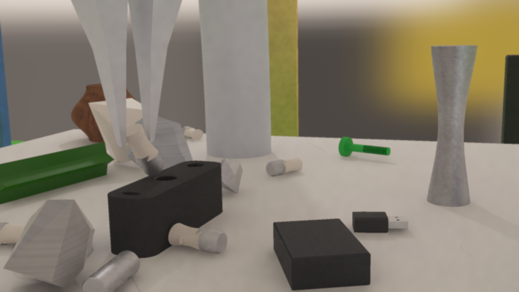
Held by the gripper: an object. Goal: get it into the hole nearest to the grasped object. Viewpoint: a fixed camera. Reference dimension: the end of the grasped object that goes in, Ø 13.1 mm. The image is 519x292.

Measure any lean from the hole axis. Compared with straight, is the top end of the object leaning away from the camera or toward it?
Toward
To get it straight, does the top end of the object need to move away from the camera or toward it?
Away
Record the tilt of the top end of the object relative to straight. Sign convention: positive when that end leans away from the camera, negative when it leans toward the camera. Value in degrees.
-17°
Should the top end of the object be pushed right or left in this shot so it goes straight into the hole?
Right.
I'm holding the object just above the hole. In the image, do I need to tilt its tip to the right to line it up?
No
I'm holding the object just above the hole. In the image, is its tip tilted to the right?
Yes
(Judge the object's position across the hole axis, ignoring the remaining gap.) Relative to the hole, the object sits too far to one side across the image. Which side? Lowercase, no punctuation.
left
